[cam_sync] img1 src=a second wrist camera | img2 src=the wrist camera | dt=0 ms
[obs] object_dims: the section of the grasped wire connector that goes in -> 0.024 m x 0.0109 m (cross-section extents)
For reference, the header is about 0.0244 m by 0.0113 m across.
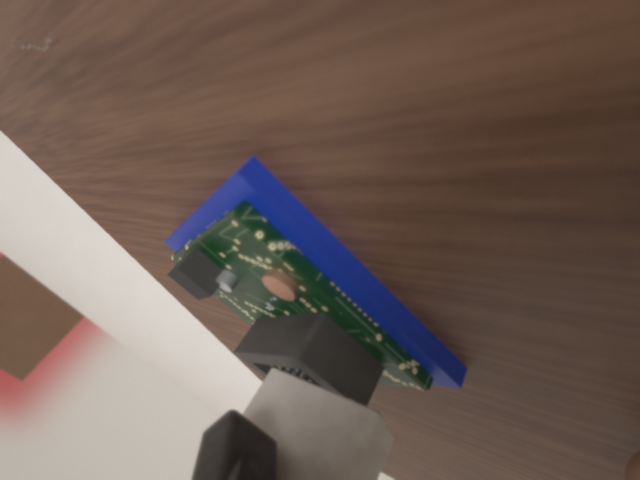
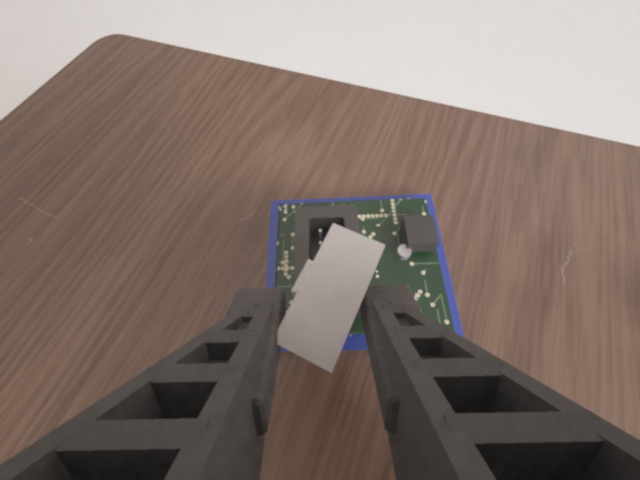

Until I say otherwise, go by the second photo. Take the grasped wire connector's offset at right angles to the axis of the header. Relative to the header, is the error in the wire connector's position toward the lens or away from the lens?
Toward the lens
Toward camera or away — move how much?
17.9 mm away from the camera.
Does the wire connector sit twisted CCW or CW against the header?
It sits twisted 27° CW.
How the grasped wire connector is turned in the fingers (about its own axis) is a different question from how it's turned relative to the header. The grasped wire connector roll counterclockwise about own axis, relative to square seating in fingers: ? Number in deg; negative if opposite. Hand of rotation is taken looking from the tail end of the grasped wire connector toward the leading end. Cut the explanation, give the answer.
-27
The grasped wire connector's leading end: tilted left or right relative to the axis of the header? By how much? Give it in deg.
left, 2°
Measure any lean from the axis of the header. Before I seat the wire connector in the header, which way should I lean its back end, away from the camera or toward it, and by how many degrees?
Away from the camera, by 2 degrees.
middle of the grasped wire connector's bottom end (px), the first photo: [329, 400]
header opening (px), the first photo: [290, 379]
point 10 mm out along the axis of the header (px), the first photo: [266, 421]
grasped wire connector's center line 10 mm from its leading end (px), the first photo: [302, 452]
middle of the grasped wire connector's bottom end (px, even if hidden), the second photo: [330, 311]
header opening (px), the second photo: [327, 253]
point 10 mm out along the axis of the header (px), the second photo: [327, 238]
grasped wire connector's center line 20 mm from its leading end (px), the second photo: [331, 294]
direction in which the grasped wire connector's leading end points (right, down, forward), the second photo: [0.02, 0.41, 0.91]
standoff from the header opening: 2.6 mm
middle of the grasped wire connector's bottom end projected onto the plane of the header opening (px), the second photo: [330, 313]
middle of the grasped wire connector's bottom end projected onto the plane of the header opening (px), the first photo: [336, 388]
